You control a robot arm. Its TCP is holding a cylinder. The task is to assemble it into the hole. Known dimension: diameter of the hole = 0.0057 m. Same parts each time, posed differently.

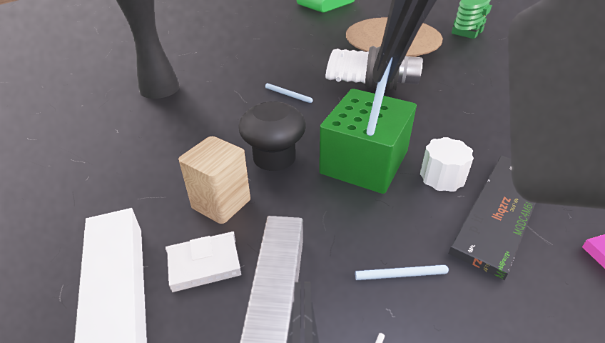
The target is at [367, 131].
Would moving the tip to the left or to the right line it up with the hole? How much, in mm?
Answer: Left, 1.6 mm
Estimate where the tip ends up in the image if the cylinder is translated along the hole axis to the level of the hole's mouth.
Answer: [369, 136]
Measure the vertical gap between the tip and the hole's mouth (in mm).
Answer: 1.0 mm

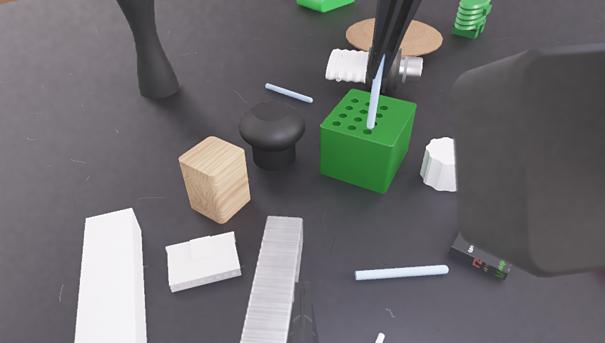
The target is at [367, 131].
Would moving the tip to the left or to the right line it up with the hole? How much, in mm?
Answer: Left, 1.3 mm
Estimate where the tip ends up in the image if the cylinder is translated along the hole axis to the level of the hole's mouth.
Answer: [369, 129]
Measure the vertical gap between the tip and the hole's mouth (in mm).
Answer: 1.1 mm

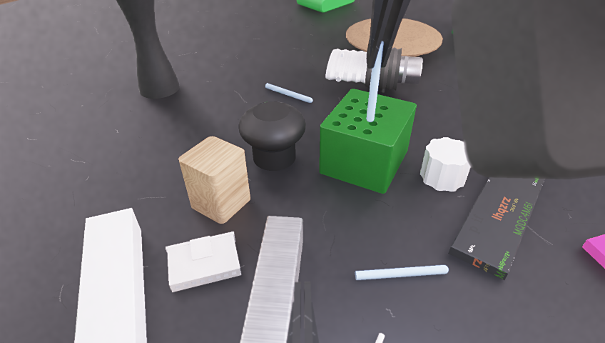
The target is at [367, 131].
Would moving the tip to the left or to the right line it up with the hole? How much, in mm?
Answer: Left, 0.9 mm
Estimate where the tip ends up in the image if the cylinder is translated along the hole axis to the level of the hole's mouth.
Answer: [368, 131]
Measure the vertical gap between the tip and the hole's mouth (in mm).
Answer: 7.1 mm

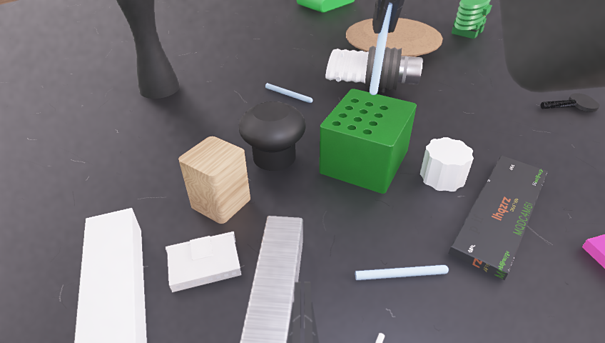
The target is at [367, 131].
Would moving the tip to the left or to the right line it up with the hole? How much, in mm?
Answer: Left, 0.7 mm
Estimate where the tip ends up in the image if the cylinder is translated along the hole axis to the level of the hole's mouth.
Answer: [368, 133]
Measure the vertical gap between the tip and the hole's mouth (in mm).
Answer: 27.4 mm

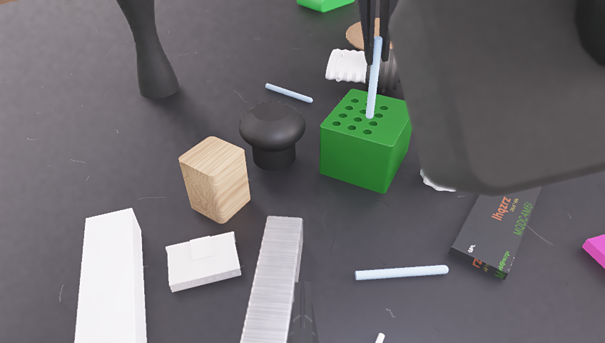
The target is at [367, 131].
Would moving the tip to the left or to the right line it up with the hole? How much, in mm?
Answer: Left, 0.2 mm
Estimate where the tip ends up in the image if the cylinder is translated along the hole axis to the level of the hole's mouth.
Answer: [367, 131]
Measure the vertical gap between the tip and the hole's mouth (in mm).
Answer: 9.8 mm
